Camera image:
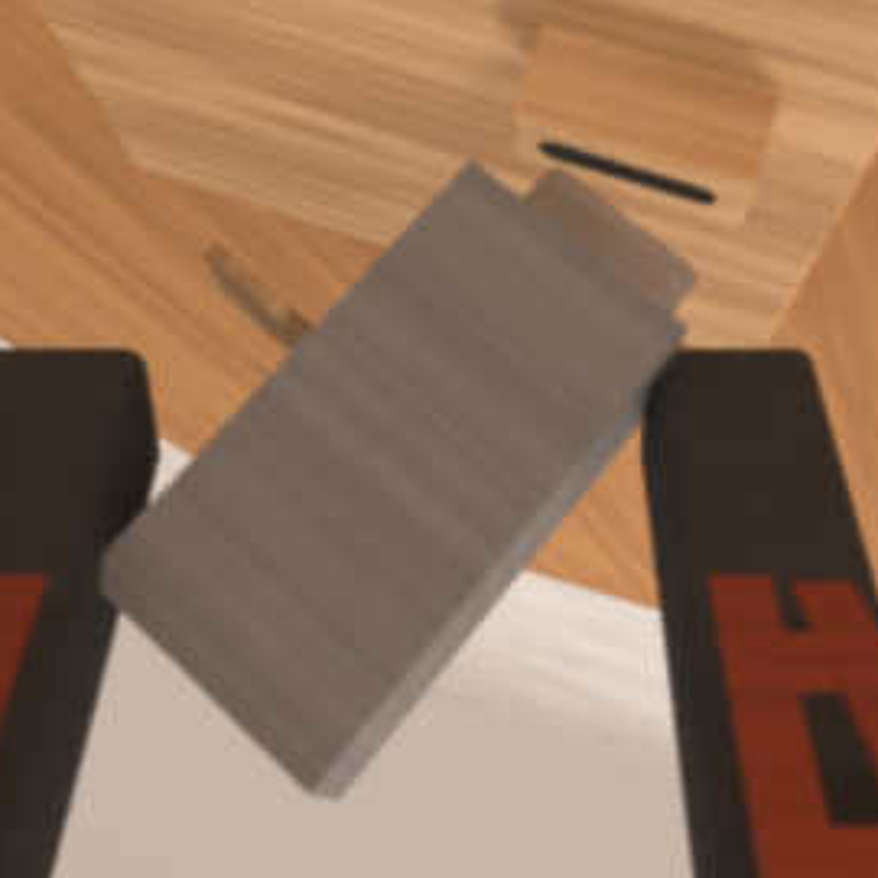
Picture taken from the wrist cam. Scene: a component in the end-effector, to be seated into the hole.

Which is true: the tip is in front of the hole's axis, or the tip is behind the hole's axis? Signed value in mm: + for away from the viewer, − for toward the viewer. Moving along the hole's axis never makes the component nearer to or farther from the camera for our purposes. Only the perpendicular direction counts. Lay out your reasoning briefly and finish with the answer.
Tip at [624, 221], hole at [626, 172]
Gap along the axis ≈ 6.1 mm
Pushed straight in, it lands at [653, 133]
Its miss has a component of 45.5 px toward the viewer
Scale that way ≈ 6.17 px/mm
Offset = 45.5 / 6.17 = 7.4 mm
So: -7.4
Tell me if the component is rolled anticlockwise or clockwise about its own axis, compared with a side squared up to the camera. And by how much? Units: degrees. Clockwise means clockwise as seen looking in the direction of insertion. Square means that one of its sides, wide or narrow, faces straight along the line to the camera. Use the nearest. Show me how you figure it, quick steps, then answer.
Across its tip, its midline runs from [556, 169] to [695, 275]
Square to the camera, that would run from [558, 164] to [692, 279]
So it's rolled about 10° anticlockwise
So: anticlockwise, 10°
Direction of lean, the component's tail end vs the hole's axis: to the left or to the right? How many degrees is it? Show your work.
Tip at [624, 221]
30 mm back along its center line: [282, 620]
If it were straight, that would be at [461, 731]
The difference has a component of 205.4 px to the left
At about 18.86 px/mm, that's 205.4 / 18.86 = 10.9 mm
Its tail end leans asin(10.9 / 30) = 21° that way, so its tip points to the right
So: left, 21°
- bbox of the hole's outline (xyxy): [538, 137, 718, 208]
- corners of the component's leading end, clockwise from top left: [557, 163], [697, 269], [693, 280], [556, 175]
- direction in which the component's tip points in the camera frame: [0.65, -0.68, 0.34]
